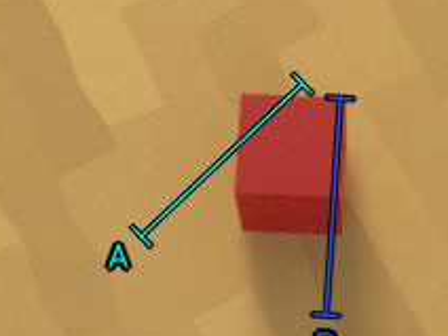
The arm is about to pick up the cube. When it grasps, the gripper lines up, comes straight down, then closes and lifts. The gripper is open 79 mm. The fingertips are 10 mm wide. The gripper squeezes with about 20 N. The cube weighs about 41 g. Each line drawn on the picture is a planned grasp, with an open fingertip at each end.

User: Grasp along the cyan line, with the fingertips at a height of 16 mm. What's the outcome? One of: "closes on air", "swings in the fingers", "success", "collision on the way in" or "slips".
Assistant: slips
